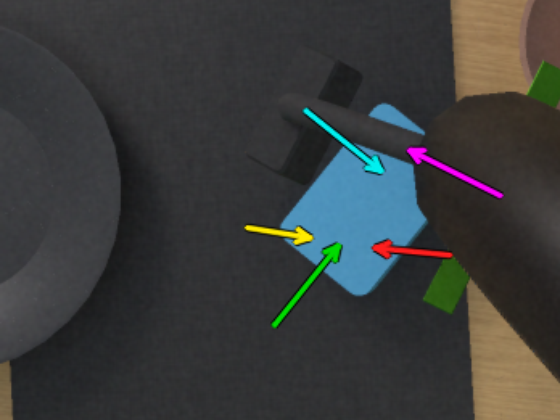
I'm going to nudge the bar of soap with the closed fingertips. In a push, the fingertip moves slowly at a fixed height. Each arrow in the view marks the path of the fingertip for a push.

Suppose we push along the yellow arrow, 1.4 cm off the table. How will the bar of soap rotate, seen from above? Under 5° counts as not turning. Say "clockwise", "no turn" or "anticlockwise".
anticlockwise

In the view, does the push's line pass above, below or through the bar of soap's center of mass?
Below it

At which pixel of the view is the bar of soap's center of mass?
[374, 200]

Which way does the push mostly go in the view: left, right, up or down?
right

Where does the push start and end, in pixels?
From [247, 227] to [309, 237]
